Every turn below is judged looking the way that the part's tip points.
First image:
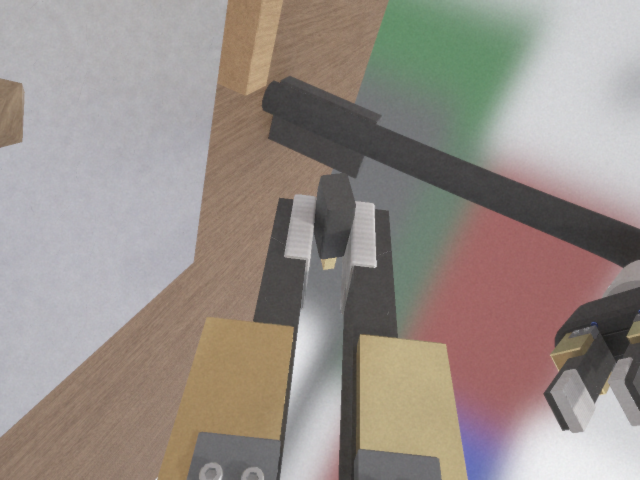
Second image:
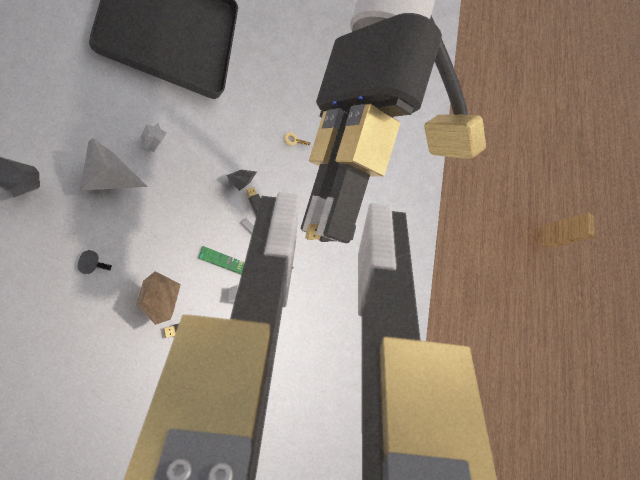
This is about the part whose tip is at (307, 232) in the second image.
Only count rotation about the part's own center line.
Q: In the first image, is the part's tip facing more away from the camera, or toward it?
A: away
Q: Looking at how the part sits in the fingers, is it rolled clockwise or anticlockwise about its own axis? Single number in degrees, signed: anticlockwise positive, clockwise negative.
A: 16
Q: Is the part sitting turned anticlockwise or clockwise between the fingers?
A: anticlockwise
